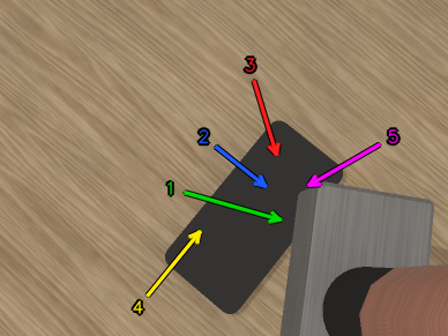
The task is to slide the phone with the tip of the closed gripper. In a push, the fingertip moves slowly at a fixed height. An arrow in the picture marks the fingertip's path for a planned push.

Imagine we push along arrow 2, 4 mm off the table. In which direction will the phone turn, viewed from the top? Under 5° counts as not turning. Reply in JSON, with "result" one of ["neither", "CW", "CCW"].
{"result": "CW"}
